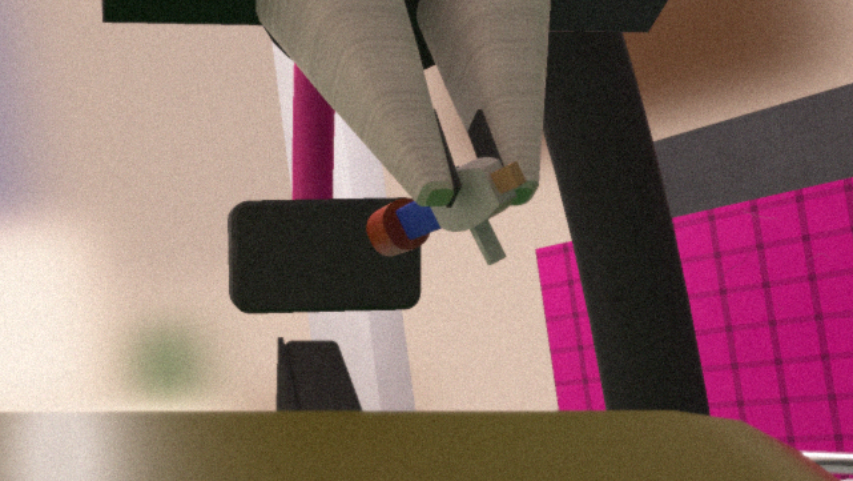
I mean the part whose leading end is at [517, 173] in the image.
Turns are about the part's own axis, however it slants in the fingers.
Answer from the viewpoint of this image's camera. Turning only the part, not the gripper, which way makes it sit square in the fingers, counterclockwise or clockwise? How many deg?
Clockwise, 26°
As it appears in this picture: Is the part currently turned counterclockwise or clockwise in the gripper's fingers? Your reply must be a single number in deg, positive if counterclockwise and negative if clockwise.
+26
